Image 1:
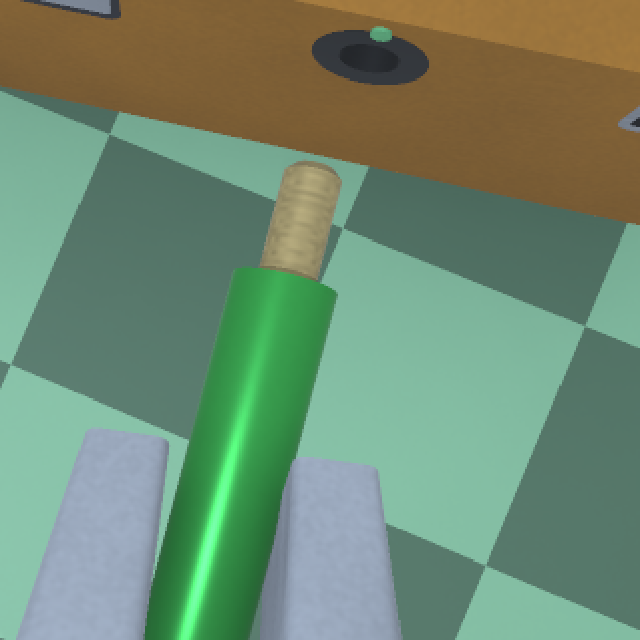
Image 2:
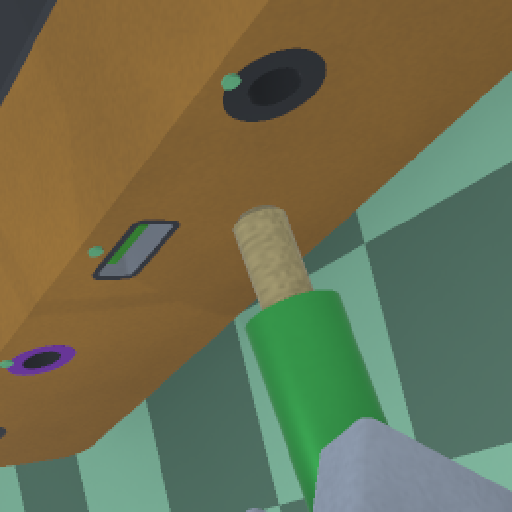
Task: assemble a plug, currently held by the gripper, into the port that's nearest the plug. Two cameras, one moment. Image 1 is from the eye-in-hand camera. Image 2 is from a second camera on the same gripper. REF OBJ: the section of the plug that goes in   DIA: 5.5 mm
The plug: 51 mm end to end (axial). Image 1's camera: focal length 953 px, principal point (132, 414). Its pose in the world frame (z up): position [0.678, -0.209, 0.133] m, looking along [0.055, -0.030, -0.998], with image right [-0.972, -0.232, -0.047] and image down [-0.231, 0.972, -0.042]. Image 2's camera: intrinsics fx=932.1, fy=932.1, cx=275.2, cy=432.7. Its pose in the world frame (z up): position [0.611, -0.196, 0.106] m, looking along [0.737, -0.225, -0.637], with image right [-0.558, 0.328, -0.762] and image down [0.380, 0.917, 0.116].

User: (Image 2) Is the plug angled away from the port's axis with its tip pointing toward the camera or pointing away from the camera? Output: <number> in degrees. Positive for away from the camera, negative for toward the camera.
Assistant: -1

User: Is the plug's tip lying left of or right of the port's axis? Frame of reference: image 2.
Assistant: Left

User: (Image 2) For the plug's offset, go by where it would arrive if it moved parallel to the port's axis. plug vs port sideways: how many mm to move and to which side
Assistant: 6.4 mm, right

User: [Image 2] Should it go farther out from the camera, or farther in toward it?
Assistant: Farther out from the camera, 2.2 mm.

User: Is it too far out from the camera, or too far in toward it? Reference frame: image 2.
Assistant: Too far in toward the camera, 2.2 mm.

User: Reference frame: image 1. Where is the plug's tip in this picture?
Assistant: (315, 168)

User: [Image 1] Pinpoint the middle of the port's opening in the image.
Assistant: (369, 58)

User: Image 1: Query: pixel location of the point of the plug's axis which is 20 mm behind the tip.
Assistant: (260, 377)

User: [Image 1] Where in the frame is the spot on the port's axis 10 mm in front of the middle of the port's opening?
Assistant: (346, 156)

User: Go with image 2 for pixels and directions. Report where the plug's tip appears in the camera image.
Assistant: (256, 215)

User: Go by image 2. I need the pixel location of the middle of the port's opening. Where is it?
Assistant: (274, 86)

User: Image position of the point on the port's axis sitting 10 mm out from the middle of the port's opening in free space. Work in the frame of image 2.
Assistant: (306, 168)

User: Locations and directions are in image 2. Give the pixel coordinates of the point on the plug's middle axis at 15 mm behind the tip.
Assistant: (306, 351)

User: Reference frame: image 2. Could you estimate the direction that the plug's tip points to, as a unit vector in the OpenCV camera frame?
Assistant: [-0.32, -0.92, 0.20]

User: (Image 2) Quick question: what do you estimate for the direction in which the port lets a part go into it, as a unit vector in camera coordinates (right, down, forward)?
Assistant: [-0.33, -0.92, 0.22]

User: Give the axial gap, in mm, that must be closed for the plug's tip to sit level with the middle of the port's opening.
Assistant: 13.8 mm

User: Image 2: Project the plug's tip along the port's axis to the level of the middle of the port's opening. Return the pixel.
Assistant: (213, 99)

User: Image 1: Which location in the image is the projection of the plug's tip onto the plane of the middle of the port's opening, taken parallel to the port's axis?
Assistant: (348, 25)

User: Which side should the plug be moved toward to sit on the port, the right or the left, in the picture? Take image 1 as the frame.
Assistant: right

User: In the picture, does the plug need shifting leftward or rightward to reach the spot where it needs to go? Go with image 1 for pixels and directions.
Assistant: It needs shifting rightward.

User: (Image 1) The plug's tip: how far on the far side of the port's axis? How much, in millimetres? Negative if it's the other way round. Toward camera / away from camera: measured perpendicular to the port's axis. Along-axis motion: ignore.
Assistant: -6.2
